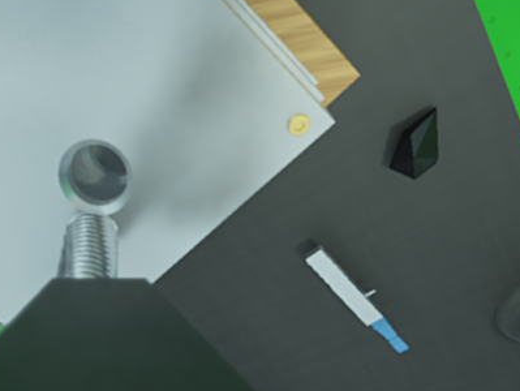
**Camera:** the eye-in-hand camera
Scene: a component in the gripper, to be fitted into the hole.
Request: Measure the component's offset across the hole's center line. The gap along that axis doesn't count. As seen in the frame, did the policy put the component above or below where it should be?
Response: Below
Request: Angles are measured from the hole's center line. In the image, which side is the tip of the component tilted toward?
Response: Left
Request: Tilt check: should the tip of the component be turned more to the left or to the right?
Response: right
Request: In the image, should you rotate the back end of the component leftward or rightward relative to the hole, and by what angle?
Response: Leftward, 12°
